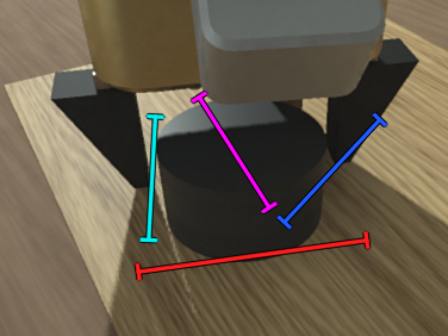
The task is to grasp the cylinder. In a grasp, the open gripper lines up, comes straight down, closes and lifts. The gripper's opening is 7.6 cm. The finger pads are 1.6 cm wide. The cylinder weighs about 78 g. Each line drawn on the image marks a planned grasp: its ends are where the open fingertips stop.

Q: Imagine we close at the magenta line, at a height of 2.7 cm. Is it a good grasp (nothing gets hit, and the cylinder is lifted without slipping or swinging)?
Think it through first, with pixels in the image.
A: Open fingertips: (199, 97) and (269, 207)
Way in: clear.
The fingers overlap it by 0.4 cm from their tips.
Width at the pads: 5.9 cm
Once gripped, the pads press on it head-on.
Weight: about 78 g
Center of mass: (242, 175), 0.3 cm horizontally from the middle of where it's gripped
The pads can hold that.
Answer: Yes
